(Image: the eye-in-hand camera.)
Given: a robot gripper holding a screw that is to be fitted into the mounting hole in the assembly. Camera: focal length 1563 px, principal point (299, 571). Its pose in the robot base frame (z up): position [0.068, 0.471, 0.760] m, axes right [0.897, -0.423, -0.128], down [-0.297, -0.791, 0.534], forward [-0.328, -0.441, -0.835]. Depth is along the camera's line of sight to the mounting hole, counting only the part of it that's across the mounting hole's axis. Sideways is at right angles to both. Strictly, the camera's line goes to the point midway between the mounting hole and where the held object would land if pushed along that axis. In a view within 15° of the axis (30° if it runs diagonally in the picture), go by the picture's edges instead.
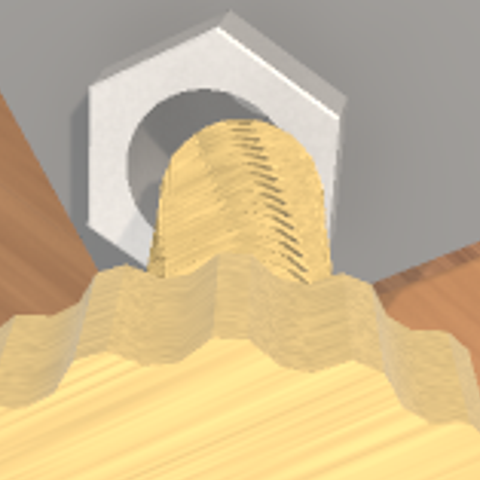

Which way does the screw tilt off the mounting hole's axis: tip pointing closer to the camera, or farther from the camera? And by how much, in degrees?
farther, 5°
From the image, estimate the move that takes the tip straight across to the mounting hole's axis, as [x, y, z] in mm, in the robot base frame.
[-3.9, 3.1, 0.0]
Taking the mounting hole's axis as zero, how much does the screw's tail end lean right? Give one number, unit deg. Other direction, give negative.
7
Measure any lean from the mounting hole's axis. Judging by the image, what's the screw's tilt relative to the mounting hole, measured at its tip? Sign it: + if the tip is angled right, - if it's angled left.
-7°
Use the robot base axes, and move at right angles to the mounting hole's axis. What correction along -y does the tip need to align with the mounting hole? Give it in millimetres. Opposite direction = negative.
-3
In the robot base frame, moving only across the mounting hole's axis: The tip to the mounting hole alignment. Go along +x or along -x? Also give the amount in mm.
-x, 4 mm
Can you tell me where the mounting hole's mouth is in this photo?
(209, 174)
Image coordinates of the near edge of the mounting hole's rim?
(246, 100)
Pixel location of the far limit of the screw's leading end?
(210, 260)
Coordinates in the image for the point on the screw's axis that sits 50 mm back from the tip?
(235, 366)
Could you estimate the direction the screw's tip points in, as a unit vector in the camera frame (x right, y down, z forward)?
[-0.02, -0.52, 0.85]
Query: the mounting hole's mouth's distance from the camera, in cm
19.9 cm
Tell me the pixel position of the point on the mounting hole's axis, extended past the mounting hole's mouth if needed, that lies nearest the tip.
(203, 186)
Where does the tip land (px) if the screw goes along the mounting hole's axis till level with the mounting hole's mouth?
(248, 185)
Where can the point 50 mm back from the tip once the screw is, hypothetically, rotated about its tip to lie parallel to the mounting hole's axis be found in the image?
(158, 374)
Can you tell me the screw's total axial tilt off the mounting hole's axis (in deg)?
8°
